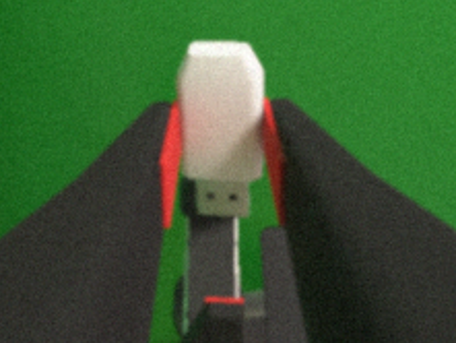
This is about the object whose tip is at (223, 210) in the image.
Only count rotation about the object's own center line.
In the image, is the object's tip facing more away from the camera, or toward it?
away

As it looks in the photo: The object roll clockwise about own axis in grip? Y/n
yes
